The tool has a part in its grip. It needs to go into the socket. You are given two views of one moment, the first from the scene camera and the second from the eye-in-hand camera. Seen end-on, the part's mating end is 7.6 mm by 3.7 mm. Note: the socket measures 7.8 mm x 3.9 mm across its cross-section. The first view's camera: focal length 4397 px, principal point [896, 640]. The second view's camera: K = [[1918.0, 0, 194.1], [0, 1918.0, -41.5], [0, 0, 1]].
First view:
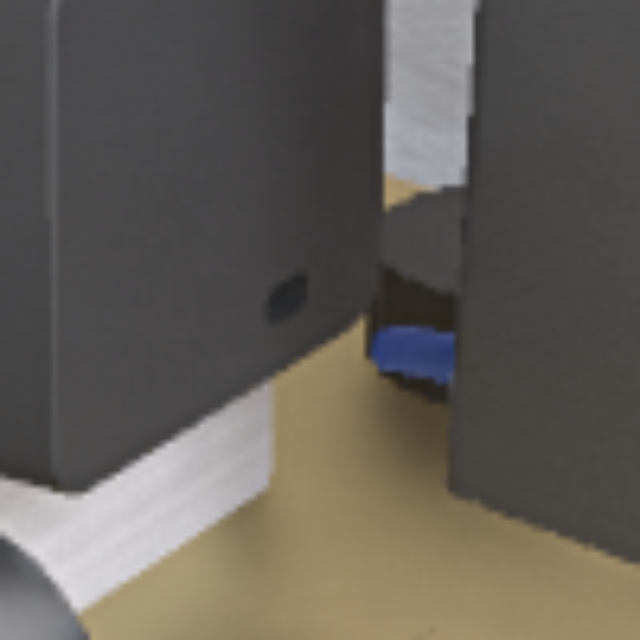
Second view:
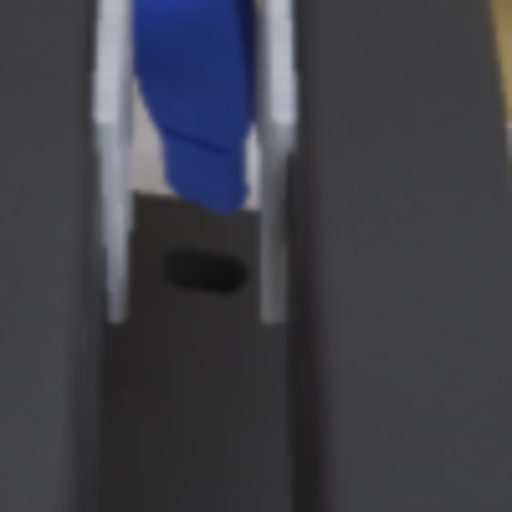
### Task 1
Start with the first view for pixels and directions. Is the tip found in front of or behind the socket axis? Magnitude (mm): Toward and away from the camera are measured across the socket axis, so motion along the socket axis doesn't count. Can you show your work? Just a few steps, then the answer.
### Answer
The first view: tip at [390, 346], socket at [287, 299]
The second view: tip at [207, 187], socket at [204, 270]
Let g be the gap along the axis, d the offset away from the first view's camera, and s the offset downward in the first view
s ≈ 2.0 mm
In the first view it looks 10.0 mm out along the axis: 0.89 g + 0.46 d = 10.0
In the second view it looks 0.6 mm across the axis (right is positive): -0.8 d + 0.6 s = 0.6
Solving: g = 10.8 mm, d = 0.7 mm
Answer: 0.7 mm behind
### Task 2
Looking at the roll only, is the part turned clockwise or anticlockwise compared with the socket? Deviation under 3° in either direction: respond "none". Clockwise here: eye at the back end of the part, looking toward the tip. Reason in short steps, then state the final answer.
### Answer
Across its tip, its midline runs from [388, 366] to [393, 326]
Matched to the socket, that would run from [390, 365] to [390, 327]
So it's rolled about 14° clockwise
Answer: clockwise
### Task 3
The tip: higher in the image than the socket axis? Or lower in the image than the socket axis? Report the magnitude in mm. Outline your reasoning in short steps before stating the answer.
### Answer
Tip at [390, 346], socket at [287, 299]
Gap along the axis ≈ 10.9 mm
Pushed straight in, it lands at [285, 322]
Its miss has a component of 21.8 px toward the bottom of the picture
Scale that way ≈ 10.94 px/mm
Offset = 21.8 / 10.94 = 2.0 mm
Answer: 2.0 mm lower
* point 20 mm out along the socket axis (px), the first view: [481, 344]
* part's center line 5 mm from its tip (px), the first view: [440, 355]
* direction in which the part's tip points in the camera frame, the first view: [-0.93, -0.19, 0.32]
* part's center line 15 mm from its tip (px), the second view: [198, 92]
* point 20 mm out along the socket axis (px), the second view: [198, 150]
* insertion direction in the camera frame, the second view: [0.02, 0.61, 0.79]
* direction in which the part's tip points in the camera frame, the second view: [0.05, 0.59, 0.80]
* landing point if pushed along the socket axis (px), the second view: [209, 250]
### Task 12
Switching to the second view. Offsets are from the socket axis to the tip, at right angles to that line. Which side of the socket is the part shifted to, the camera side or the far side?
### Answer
The far side, 2.0 mm.
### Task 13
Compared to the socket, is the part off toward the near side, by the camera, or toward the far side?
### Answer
Toward the far side, 2.0 mm.
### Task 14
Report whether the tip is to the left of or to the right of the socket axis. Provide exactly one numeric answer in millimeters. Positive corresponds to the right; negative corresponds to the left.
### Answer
0.6
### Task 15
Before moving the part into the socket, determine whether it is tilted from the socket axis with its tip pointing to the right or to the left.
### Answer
right
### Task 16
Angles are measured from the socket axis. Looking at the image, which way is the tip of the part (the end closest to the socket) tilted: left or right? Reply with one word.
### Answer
right
